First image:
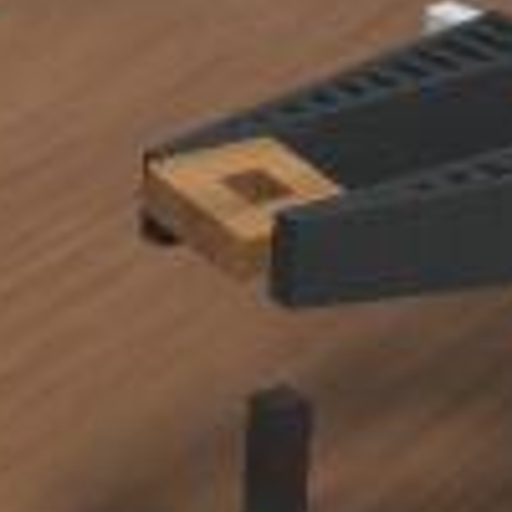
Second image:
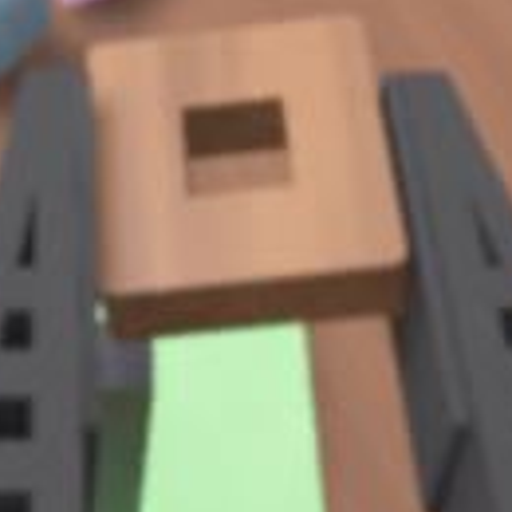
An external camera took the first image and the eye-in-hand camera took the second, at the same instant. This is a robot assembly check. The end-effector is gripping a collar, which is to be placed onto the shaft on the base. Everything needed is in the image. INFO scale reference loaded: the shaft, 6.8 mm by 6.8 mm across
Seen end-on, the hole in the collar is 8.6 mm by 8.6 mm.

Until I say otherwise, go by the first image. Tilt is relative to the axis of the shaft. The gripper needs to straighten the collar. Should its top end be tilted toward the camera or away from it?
away
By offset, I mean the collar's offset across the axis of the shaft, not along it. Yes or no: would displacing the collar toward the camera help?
Yes
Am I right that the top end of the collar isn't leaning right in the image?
No
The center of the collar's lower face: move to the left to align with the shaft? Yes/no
no
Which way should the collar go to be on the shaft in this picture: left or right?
right
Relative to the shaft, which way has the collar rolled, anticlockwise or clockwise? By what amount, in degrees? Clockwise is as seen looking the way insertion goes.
1.5 deg anticlockwise
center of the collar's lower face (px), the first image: (247, 228)
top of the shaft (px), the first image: (280, 396)
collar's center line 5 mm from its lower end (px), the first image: (253, 199)
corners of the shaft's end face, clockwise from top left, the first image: (248, 393), (284, 384), (313, 400), (277, 409)
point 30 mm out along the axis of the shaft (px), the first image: (292, 208)
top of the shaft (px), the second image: (117, 354)
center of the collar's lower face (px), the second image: (244, 198)
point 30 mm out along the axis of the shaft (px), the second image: (134, 154)
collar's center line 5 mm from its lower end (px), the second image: (238, 162)
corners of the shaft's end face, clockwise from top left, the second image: (81, 318), (153, 320), (155, 391), (80, 389)
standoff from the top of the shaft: 24 mm
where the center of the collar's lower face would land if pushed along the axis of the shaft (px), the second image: (220, 352)
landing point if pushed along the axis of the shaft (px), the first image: (239, 376)
